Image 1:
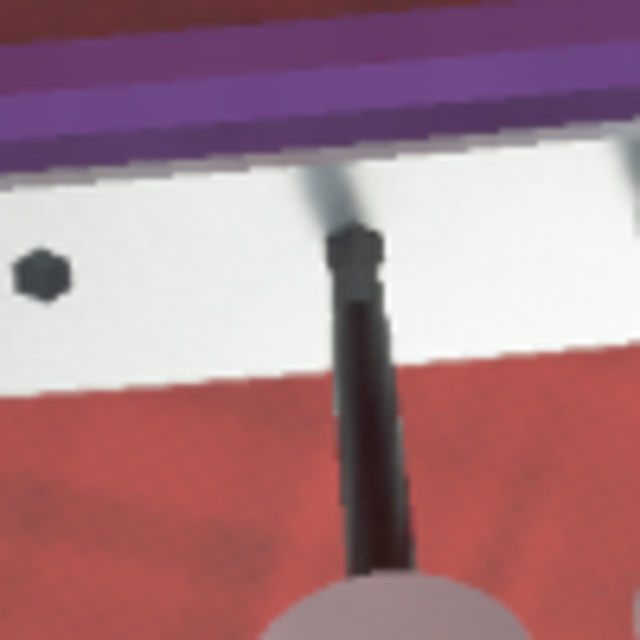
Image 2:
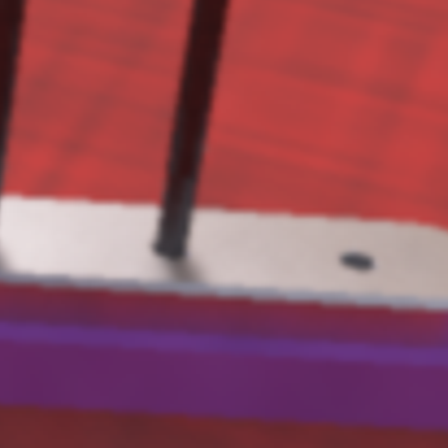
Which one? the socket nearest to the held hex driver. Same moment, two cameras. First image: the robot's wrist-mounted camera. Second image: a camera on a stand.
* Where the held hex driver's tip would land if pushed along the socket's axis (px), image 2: (170, 249)
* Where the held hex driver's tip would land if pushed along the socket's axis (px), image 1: (352, 250)
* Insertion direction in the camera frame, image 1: [-0.04, -0.34, 0.94]
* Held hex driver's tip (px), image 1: (352, 251)
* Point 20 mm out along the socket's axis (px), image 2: (196, 85)
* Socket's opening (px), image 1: (354, 250)
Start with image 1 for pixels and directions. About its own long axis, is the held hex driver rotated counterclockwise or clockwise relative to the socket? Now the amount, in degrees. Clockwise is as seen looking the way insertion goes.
Hard to tell from this view: probably between 4° clockwise and 25° counterclockwise. A closer look or another angle would help.
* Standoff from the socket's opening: 0.2 mm
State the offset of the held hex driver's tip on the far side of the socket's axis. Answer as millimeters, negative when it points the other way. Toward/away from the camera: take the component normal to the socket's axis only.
-0.1
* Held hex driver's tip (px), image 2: (170, 248)
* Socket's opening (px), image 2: (169, 249)
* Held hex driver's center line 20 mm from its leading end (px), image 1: (367, 410)
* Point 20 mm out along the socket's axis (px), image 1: (368, 411)
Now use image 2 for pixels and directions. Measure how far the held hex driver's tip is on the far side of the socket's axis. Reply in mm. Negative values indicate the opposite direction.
0.0
